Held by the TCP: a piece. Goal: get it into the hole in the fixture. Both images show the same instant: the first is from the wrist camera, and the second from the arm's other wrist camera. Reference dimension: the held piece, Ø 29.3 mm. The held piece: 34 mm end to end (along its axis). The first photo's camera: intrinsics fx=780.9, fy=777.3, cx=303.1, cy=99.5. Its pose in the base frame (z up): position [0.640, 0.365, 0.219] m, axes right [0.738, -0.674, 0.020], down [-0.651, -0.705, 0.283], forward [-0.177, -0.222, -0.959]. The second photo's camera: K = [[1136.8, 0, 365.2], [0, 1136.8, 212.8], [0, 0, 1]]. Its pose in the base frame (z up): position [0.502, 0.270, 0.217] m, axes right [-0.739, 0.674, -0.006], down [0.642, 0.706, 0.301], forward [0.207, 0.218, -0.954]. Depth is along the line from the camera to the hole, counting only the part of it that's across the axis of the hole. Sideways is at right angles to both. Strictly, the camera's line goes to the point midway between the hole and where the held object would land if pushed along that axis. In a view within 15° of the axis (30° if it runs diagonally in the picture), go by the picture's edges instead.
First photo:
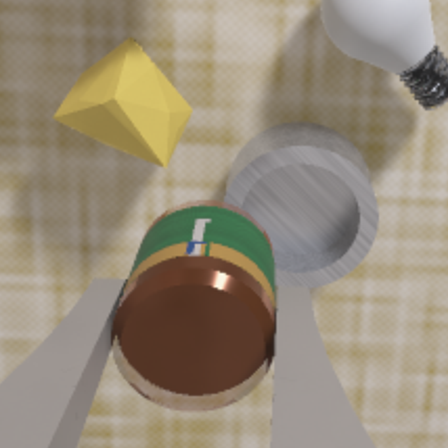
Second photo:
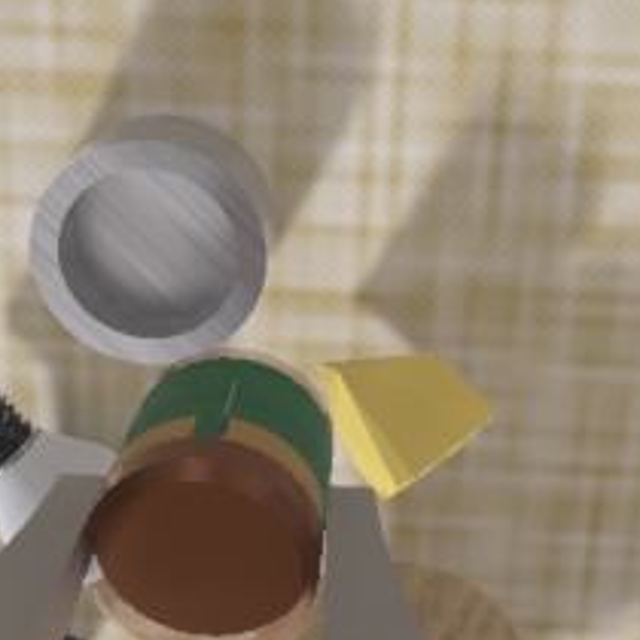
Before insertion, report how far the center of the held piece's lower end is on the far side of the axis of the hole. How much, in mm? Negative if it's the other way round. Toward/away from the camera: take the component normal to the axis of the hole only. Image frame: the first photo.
-10.0
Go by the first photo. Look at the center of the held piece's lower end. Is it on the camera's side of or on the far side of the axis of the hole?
camera's side
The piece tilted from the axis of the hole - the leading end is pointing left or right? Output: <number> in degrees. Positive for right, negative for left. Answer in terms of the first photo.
-1
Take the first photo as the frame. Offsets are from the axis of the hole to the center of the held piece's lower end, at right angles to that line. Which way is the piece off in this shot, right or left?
It's off to the left.
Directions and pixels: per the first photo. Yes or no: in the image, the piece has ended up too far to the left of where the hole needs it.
Yes
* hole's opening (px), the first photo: (300, 219)
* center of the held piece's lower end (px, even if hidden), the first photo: (207, 258)
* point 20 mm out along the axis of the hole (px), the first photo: (301, 253)
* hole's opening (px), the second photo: (148, 255)
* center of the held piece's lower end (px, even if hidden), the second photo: (236, 431)
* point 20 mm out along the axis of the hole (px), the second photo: (125, 296)
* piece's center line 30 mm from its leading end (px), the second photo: (203, 552)
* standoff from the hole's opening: 44.6 mm
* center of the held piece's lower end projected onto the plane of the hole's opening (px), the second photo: (264, 315)
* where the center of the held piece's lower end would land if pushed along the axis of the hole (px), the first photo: (223, 180)
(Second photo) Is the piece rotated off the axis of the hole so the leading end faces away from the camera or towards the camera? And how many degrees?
towards, 1°
